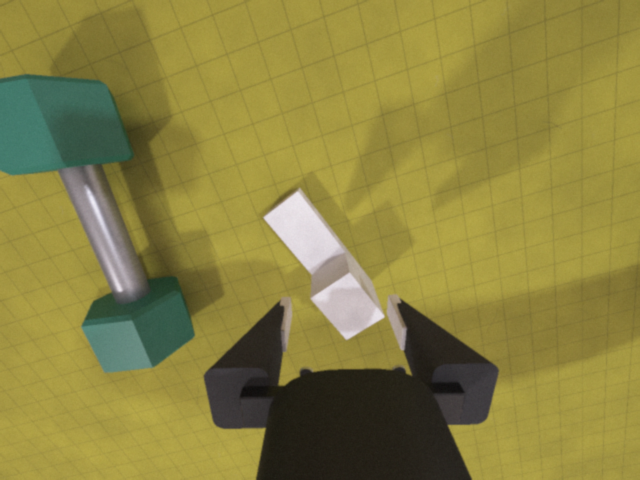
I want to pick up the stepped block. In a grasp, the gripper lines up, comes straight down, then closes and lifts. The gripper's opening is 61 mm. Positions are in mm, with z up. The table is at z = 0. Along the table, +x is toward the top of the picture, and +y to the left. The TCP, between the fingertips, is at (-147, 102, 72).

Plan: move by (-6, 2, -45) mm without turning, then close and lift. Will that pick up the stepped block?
Yes

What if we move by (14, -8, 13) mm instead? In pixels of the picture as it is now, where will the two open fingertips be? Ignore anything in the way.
(302, 298) and (408, 296)

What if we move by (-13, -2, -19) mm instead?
(297, 306) and (382, 305)
